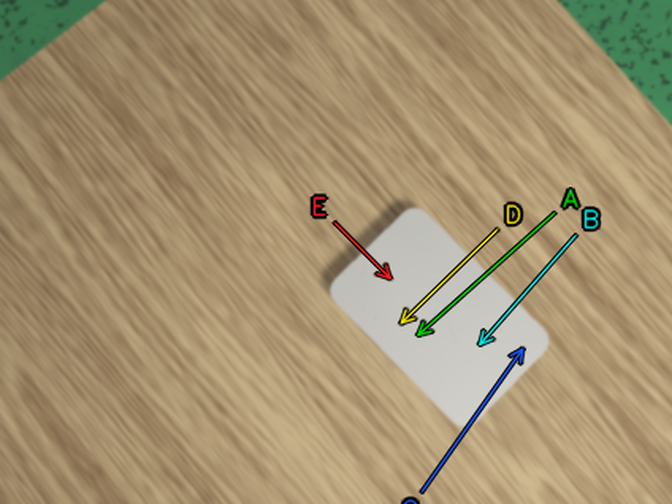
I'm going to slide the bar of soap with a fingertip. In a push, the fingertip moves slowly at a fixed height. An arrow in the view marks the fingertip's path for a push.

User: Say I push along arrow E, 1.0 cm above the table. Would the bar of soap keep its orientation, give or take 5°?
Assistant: Yes
